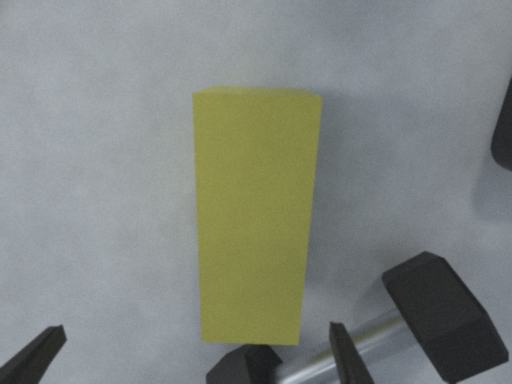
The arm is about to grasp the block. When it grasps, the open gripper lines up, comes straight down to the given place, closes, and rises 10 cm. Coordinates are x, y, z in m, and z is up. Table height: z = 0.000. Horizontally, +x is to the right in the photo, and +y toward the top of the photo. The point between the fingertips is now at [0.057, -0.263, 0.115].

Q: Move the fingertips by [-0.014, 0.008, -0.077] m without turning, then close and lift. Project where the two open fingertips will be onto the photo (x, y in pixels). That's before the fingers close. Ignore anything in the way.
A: [116, 214] and [276, 211]

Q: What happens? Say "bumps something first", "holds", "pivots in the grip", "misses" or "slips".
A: bumps something first
